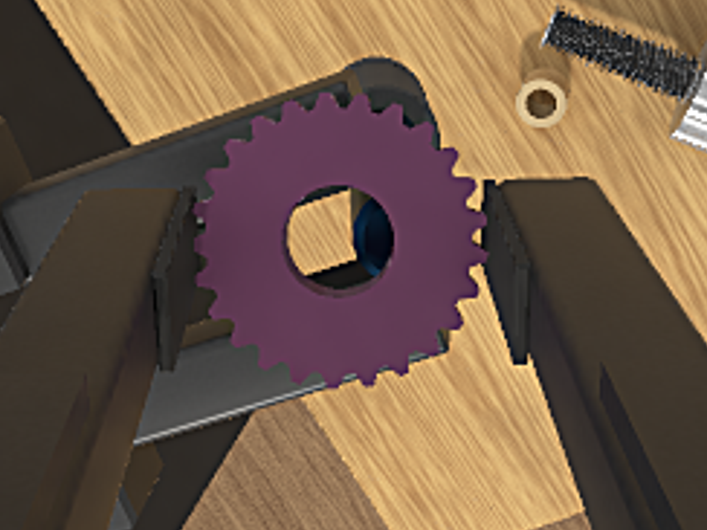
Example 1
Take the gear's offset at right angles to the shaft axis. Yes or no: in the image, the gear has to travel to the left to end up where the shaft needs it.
No
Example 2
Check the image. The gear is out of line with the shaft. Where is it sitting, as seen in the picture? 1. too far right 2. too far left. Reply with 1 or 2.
2
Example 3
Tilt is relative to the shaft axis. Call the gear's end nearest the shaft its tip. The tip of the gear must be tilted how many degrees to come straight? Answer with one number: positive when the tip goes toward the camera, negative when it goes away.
+12°
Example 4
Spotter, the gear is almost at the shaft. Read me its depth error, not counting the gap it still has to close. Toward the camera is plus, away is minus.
+2.7 mm
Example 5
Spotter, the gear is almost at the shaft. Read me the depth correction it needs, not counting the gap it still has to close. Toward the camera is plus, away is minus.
-2.7 mm
